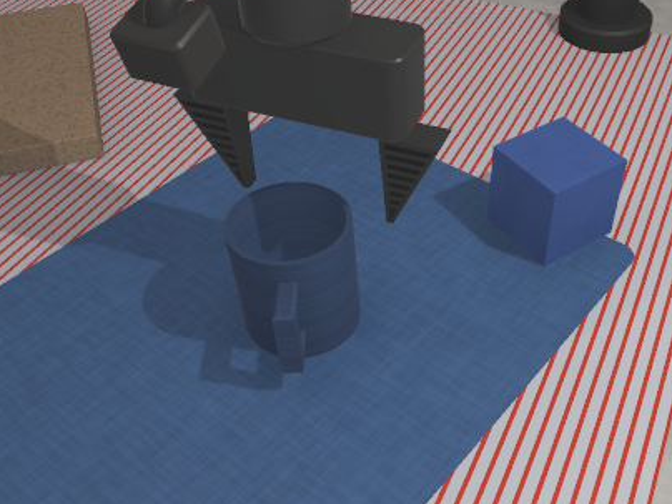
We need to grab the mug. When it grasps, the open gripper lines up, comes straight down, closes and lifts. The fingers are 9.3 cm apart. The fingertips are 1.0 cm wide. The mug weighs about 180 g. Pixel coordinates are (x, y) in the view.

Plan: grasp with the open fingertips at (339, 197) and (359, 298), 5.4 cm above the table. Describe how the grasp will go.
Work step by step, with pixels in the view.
Way in: clear.
The fingers overlap it by 2.5 cm from their tips.
They meet a corner or a slope.
That's too steep for friction to hold.
Answer: It slips out as the fingers close.
